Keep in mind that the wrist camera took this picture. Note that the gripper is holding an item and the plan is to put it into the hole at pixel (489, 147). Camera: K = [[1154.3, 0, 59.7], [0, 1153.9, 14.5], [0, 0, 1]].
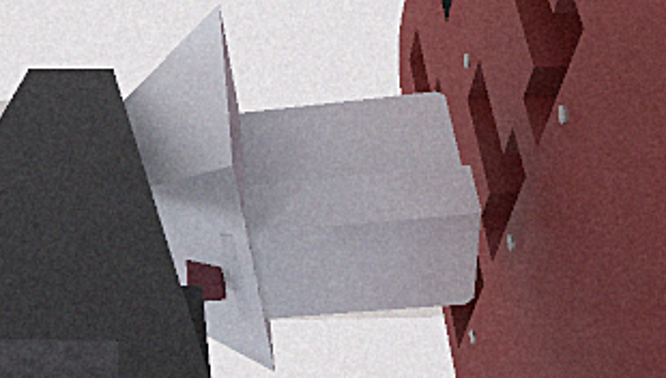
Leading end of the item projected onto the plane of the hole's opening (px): (519, 180)

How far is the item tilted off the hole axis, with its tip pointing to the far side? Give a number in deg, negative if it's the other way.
-6

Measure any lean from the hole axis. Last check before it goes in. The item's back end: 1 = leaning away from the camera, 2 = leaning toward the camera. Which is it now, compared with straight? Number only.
1
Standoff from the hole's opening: 7 mm

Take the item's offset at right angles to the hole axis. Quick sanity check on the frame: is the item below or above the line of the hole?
Below

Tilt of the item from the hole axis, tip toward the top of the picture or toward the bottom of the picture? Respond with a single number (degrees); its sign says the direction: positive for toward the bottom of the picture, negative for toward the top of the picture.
-4

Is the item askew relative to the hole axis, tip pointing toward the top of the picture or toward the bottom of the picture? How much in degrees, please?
4° up
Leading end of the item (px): (459, 182)

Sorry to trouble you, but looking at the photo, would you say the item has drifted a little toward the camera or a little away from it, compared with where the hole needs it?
toward

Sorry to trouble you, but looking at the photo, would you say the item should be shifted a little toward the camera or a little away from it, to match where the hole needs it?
away

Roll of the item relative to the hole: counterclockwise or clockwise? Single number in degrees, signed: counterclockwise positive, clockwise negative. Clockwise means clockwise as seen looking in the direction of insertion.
2
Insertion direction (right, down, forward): [0.99, -0.05, -0.10]
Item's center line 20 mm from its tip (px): (294, 197)
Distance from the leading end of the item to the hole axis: 13 mm
